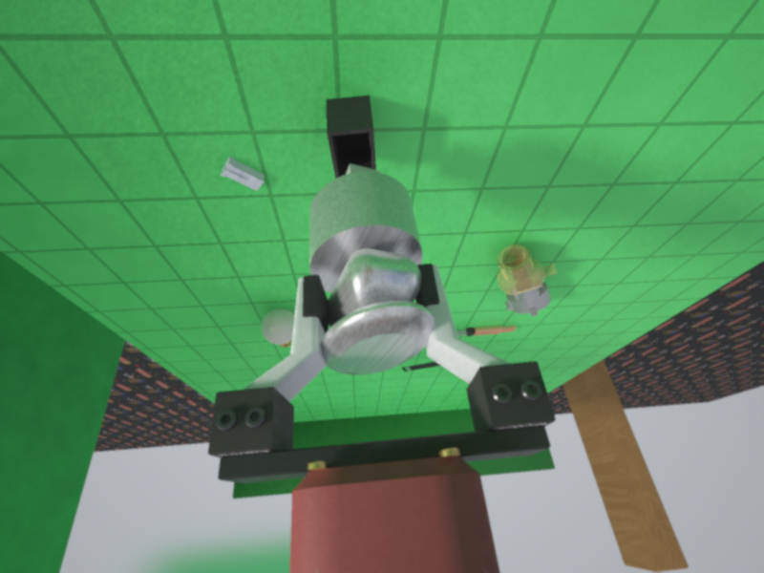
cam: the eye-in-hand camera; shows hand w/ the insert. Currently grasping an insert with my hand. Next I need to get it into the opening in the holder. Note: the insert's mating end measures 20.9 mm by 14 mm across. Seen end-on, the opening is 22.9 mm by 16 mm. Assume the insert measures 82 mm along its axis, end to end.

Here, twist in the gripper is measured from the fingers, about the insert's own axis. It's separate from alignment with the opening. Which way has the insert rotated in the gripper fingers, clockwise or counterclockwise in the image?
Clockwise
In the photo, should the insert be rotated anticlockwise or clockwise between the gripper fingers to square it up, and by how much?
It should be rotated 24° anticlockwise between the fingers.
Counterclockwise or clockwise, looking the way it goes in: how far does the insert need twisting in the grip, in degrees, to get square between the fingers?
counterclockwise, 24 degrees
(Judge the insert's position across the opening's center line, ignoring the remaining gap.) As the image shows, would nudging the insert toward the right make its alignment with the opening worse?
Yes
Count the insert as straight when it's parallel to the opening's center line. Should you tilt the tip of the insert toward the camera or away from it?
toward
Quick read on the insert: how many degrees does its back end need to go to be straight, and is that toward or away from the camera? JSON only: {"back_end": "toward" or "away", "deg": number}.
{"back_end": "away", "deg": 2}
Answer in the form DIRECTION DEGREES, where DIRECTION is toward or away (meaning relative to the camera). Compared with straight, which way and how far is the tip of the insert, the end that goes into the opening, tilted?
away 2
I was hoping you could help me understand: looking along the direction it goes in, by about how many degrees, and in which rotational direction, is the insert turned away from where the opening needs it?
25° clockwise
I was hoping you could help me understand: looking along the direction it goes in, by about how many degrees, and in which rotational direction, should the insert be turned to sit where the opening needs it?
25° counterclockwise
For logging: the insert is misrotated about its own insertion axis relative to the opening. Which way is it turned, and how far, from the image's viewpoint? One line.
clockwise 25 degrees
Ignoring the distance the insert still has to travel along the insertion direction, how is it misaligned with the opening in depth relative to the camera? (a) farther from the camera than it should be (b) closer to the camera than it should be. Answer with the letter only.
a
